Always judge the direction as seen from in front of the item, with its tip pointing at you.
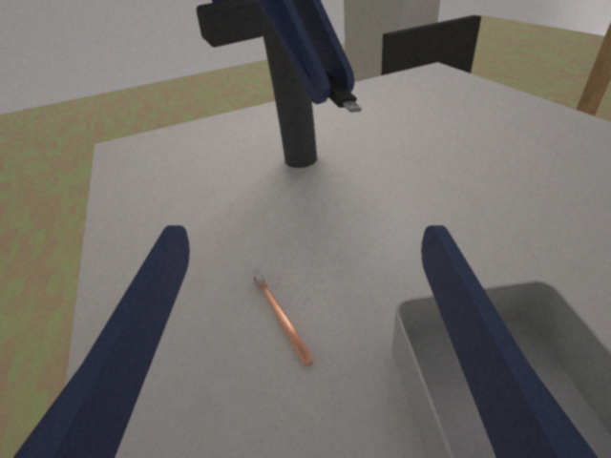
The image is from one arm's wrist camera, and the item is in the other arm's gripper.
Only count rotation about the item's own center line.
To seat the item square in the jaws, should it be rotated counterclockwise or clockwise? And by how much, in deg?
counterclockwise, 16 degrees
